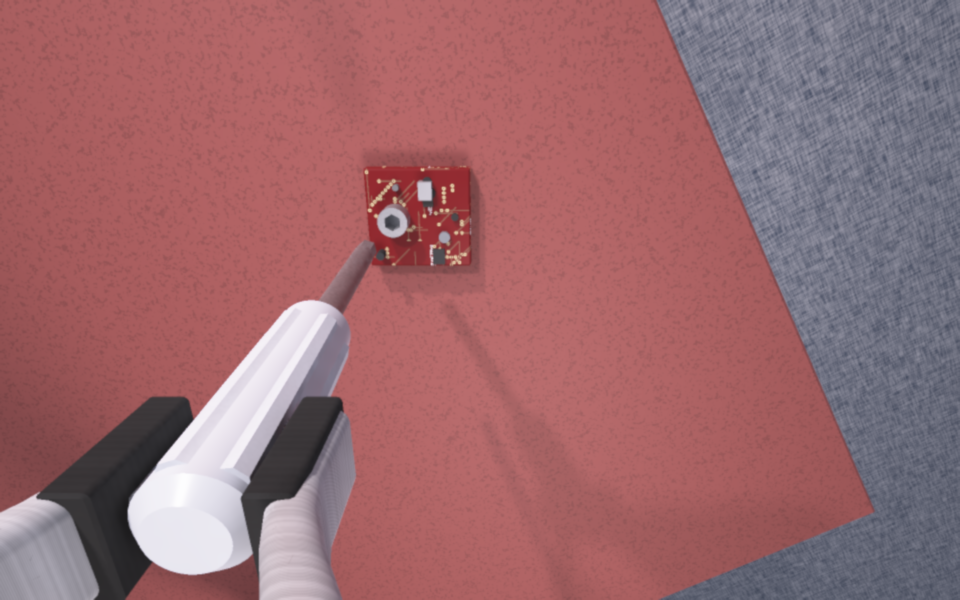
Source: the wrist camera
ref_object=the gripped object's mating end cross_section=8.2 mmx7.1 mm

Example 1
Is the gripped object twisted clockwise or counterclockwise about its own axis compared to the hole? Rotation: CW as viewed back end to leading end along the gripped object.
Counterclockwise
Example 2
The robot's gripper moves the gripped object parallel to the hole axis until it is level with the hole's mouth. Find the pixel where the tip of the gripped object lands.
[386, 224]
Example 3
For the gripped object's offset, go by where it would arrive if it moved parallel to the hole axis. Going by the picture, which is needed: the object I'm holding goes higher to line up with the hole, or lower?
higher
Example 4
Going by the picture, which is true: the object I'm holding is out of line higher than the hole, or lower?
lower
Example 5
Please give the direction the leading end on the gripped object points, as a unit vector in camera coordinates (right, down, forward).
[-0.05, -0.37, 0.93]
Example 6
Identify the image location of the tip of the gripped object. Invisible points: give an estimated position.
[367, 248]
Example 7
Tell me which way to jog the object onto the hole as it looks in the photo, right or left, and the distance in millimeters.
Right, 3.0 millimeters
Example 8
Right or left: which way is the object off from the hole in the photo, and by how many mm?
Left, 3.0 mm
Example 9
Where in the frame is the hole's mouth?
[392, 222]
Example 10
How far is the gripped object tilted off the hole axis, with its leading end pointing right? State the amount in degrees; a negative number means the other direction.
-3
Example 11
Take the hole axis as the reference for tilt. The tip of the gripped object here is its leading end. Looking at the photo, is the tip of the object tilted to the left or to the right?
To the left.
